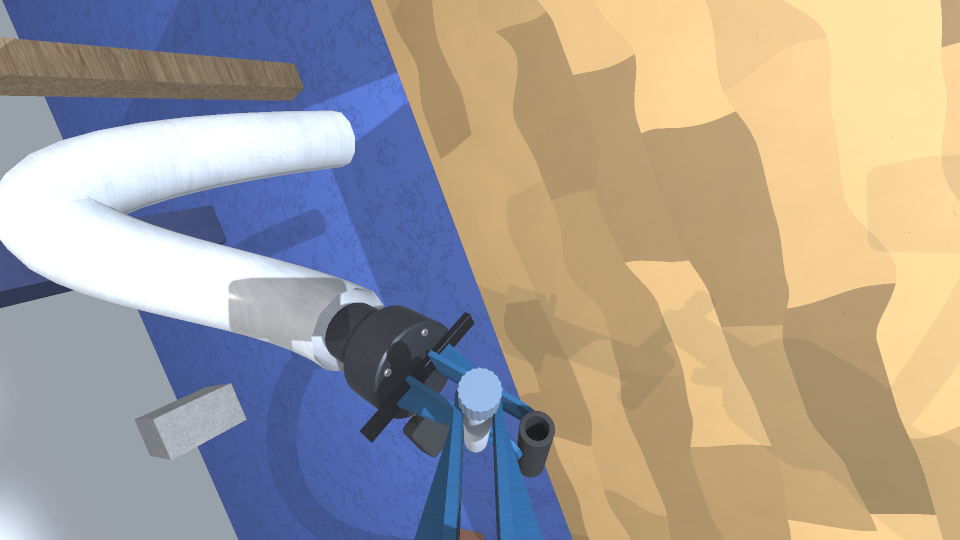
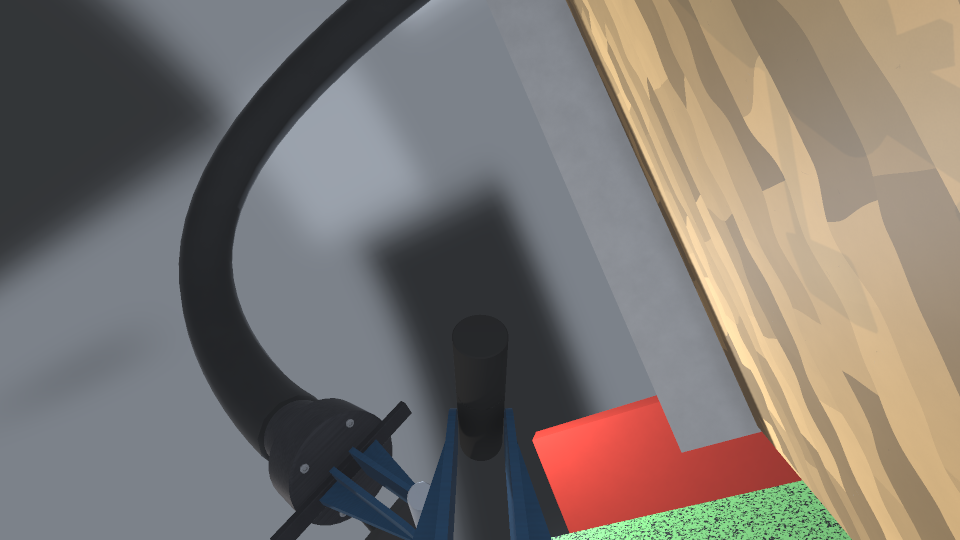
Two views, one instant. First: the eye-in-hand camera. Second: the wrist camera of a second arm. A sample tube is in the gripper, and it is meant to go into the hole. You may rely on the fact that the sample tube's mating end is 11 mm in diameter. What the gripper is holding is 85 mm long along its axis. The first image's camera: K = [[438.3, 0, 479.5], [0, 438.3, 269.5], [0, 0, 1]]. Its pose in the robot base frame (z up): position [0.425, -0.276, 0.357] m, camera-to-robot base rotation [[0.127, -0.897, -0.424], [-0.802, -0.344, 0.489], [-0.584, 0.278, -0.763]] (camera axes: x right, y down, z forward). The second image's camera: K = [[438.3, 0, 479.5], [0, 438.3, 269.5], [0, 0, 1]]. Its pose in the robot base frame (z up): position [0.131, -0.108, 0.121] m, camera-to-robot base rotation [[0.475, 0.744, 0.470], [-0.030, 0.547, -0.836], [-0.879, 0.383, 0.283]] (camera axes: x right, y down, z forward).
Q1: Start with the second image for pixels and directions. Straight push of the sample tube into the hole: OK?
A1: No. Swing the sample tube's back end 6.5 degrees toward the camera, pivoting on its tip. Shift the sample tube 26 mm right and 16 mm away from the camera. Then slide it straight in.
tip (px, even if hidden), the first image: [475, 440]
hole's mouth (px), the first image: [537, 428]
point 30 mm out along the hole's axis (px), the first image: [541, 407]
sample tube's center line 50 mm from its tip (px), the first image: [477, 415]
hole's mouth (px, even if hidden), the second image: [481, 440]
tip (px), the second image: [421, 496]
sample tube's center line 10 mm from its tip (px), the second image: [422, 502]
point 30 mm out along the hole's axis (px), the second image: [481, 471]
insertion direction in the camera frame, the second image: [-0.01, -0.74, -0.67]
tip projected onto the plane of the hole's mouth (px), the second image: [419, 490]
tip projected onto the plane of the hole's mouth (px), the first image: [476, 443]

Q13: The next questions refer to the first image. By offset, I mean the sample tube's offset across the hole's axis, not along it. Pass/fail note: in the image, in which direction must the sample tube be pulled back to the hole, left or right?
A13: Right

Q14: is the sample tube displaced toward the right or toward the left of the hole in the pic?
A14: toward the left
